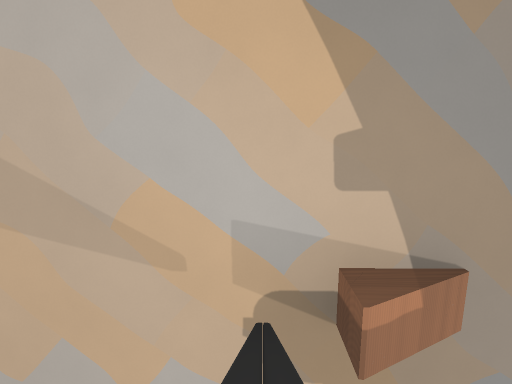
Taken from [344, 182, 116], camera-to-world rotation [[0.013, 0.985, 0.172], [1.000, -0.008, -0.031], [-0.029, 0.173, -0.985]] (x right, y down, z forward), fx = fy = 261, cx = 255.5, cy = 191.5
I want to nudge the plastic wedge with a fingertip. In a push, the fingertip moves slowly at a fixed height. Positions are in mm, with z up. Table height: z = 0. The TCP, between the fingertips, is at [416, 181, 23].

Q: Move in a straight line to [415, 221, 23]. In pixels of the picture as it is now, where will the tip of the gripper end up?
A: [363, 329]

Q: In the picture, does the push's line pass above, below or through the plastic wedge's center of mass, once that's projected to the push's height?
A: Through it

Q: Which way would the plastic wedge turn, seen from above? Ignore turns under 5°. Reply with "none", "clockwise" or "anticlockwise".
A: none
